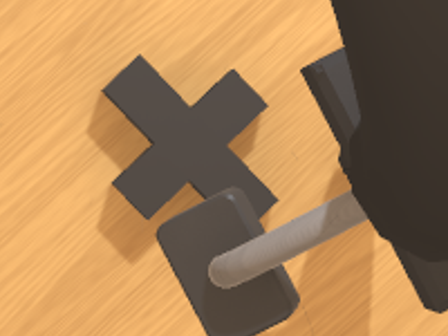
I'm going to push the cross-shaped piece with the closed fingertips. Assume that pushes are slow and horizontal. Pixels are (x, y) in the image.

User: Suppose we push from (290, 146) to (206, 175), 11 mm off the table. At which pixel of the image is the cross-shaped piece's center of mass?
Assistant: (188, 144)

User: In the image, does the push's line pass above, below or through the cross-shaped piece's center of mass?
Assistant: Below it

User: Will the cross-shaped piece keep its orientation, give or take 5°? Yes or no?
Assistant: No
